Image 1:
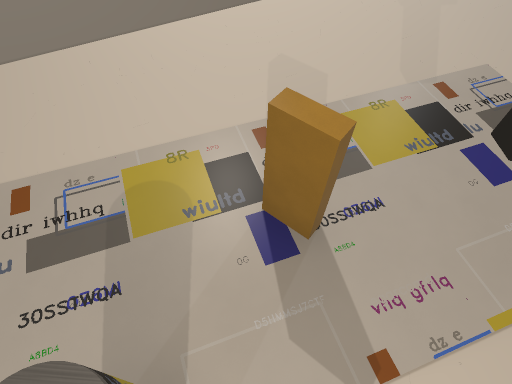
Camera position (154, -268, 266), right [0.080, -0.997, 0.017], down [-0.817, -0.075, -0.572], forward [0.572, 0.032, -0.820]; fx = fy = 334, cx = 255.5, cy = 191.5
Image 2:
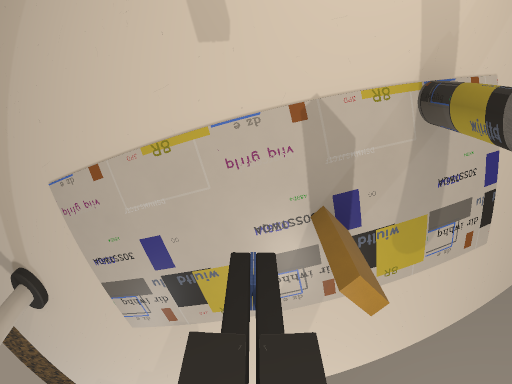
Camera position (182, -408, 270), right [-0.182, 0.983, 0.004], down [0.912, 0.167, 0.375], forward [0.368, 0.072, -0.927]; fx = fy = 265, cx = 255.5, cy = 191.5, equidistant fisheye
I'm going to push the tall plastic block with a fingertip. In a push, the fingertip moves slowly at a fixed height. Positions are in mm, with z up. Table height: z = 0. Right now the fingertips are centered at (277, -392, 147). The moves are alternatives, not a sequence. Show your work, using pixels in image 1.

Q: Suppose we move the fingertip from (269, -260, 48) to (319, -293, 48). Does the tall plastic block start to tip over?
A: Center of mass: (299, 174)
Path: (253, 233) to (298, 182)
The push is 48 mm up, and the edge of the base is 10 mm past the center of mass.
Tipping takes table friction over about 0.2, and most tables have more.
Answer: Yes.

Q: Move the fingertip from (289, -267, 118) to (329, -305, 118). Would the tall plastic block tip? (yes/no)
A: Center of mass: (299, 174)
Path: (267, 148) to (330, 108)
The push is 118 mm up, and the edge of the base is 12 mm past the center of mass.
Tipping takes table friction over about 0.1, and most tables have more.
Answer: yes
